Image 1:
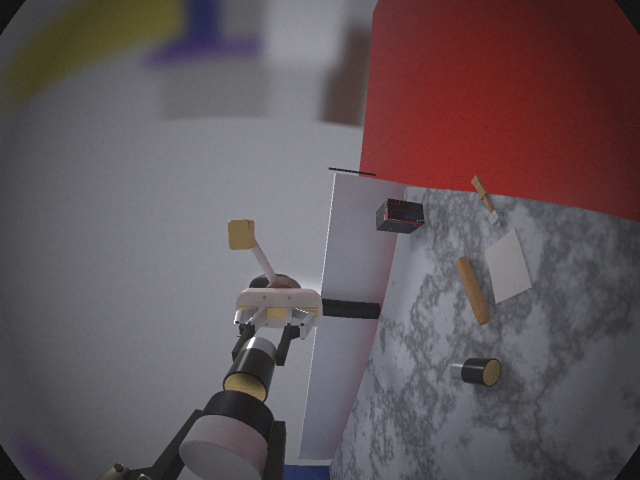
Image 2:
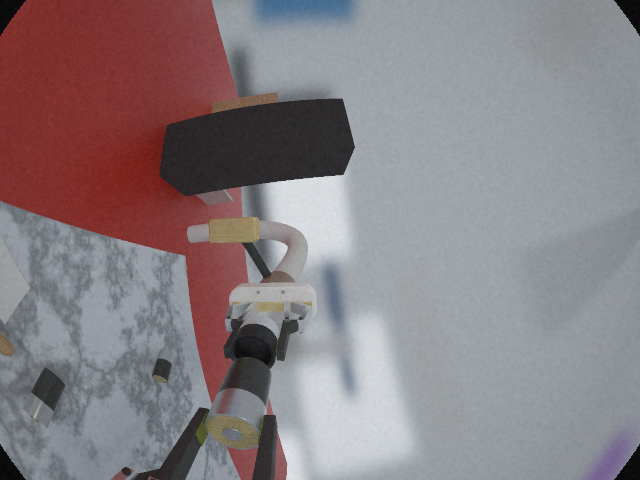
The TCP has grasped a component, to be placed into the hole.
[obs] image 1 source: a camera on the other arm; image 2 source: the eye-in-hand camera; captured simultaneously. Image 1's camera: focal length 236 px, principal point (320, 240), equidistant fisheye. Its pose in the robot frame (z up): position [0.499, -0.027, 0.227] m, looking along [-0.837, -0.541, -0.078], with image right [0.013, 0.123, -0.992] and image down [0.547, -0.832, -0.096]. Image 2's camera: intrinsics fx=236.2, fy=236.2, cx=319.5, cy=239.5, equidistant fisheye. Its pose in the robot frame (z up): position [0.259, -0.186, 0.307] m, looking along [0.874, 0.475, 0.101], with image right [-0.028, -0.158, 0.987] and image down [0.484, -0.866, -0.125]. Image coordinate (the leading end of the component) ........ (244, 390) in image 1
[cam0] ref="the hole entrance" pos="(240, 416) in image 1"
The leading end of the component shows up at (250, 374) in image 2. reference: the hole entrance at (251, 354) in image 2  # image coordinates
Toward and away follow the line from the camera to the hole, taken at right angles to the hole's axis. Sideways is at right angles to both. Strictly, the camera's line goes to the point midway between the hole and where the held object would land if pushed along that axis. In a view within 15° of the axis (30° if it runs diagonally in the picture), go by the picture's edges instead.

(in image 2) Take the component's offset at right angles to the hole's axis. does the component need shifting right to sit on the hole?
no
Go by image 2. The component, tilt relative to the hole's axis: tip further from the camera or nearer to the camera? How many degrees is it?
Further, 1.1°
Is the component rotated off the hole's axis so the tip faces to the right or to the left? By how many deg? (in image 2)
Left, 0.9°
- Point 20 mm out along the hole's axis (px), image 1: (247, 397)
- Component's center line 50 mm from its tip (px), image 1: (257, 358)
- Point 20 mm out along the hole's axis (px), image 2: (247, 367)
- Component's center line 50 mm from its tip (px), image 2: (236, 420)
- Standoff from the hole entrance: 28.4 mm
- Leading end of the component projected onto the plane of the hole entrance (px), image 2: (256, 355)
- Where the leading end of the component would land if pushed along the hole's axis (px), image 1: (233, 415)
